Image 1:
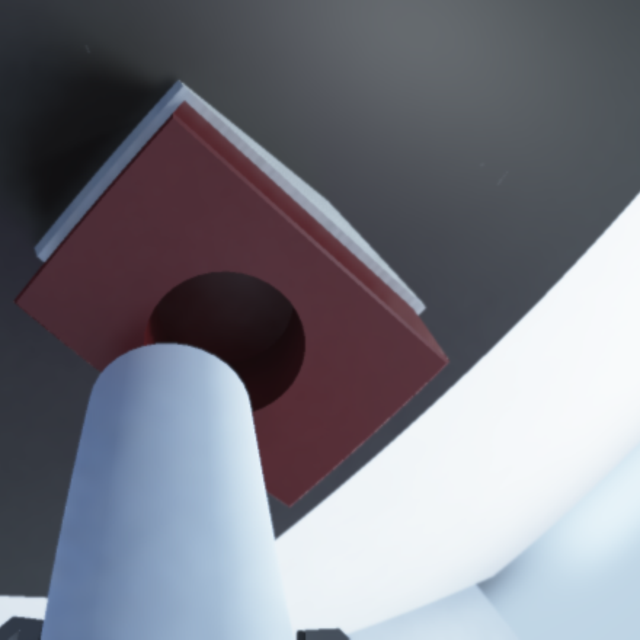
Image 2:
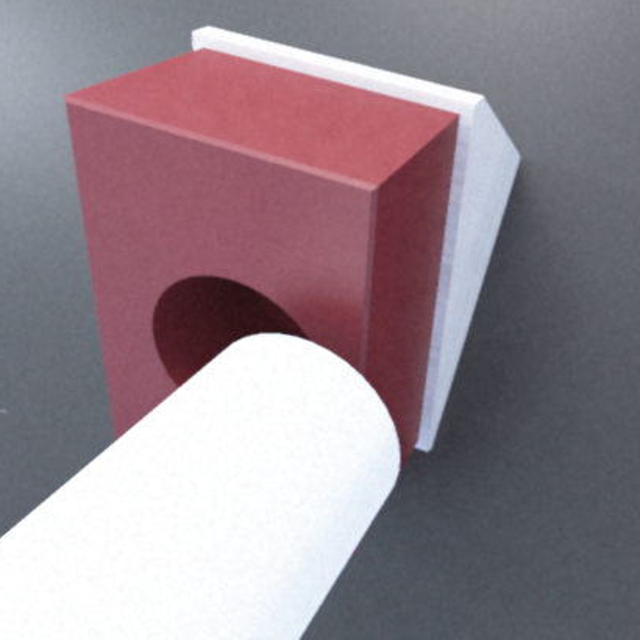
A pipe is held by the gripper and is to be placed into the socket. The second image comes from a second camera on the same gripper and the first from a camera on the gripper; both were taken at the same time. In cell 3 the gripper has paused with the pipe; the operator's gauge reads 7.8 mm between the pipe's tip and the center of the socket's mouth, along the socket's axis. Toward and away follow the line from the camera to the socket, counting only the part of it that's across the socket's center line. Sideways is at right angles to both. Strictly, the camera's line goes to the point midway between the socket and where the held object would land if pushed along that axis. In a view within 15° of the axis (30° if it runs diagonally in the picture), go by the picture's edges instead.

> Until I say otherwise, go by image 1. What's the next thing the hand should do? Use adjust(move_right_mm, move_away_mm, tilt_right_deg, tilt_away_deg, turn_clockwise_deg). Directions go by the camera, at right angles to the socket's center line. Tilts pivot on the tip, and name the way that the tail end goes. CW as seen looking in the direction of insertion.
adjust(10.8, -13.6, -3, -1, 0)

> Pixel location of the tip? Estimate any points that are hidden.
(169, 415)

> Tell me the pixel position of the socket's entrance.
(224, 347)

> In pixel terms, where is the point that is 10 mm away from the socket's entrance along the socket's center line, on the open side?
(224, 369)

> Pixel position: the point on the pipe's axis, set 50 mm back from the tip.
(167, 588)

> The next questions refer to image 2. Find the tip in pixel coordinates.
(300, 428)

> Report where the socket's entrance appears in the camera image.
(237, 362)

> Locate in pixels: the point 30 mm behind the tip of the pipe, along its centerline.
(164, 586)

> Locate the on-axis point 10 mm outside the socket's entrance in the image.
(198, 400)

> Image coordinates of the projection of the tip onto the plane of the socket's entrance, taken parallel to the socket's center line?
(325, 397)

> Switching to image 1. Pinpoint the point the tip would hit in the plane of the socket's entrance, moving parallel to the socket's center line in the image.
(172, 397)
